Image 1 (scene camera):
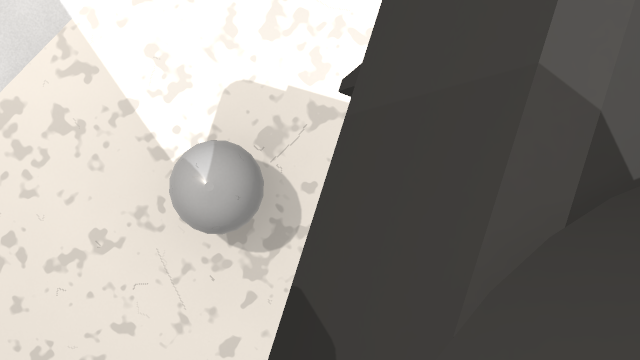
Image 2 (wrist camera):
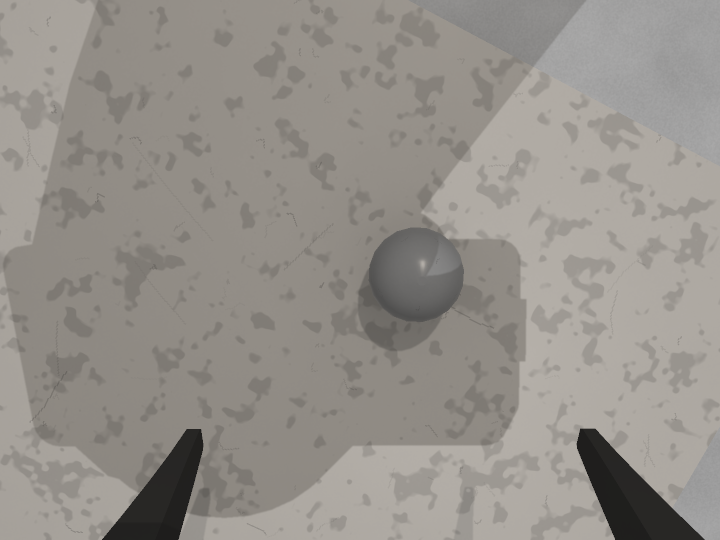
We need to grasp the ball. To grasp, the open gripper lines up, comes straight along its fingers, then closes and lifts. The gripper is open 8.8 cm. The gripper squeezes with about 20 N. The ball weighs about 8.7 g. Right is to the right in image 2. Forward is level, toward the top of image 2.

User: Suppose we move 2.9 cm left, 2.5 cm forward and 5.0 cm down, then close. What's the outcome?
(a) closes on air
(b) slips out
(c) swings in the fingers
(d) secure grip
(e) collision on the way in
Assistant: e

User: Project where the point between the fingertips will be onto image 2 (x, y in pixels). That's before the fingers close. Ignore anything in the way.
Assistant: (288, 298)

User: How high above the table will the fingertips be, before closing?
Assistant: 1.8 cm
